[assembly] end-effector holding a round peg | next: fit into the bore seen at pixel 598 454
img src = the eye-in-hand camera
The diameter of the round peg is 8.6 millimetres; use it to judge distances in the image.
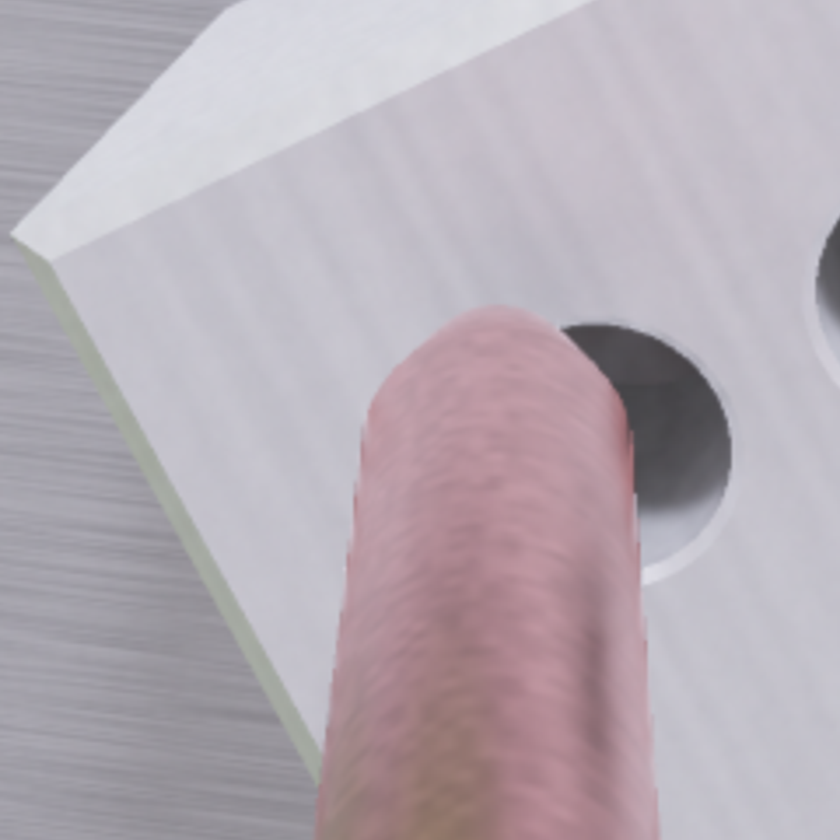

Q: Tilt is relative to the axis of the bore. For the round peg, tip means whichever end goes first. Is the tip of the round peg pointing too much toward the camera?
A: Yes
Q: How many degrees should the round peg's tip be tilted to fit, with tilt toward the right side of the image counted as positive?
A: 7.4°
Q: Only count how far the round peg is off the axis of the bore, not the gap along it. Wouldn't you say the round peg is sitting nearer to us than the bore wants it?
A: Yes
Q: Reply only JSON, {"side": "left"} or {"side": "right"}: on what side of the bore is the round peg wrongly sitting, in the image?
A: {"side": "left"}
